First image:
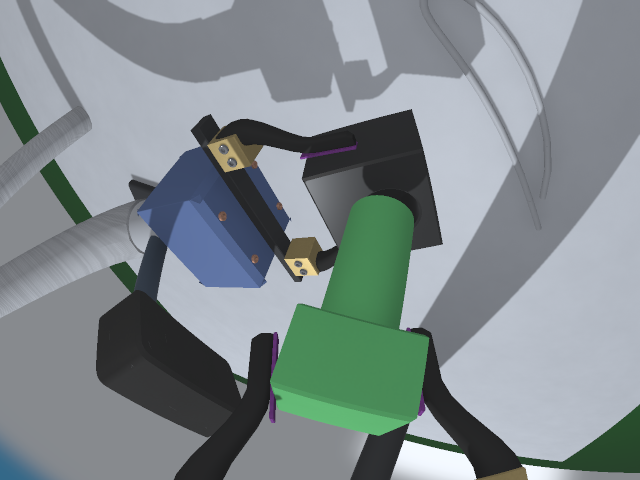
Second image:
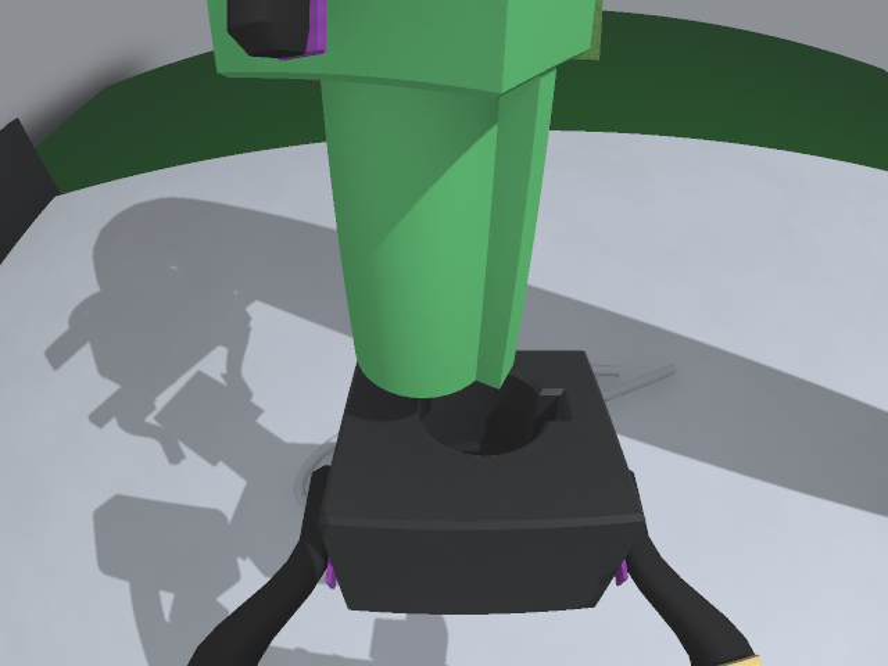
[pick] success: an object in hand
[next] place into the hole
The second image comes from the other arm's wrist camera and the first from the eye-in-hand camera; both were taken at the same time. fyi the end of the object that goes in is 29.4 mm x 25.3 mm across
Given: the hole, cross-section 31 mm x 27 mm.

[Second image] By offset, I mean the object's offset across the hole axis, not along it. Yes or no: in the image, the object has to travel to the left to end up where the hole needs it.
No
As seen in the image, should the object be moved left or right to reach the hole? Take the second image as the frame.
Right
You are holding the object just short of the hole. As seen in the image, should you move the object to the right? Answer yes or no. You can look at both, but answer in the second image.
Yes
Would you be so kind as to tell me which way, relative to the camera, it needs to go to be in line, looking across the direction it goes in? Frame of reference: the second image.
Away from the camera
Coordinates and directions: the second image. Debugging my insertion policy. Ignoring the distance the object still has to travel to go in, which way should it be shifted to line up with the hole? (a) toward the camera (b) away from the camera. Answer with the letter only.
b
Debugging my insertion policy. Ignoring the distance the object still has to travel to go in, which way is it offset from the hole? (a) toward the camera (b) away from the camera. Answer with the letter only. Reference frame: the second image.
a
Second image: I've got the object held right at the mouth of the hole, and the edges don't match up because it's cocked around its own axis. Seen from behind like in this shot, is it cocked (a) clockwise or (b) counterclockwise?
a
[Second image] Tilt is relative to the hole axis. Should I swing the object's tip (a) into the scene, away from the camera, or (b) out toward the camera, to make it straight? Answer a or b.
b
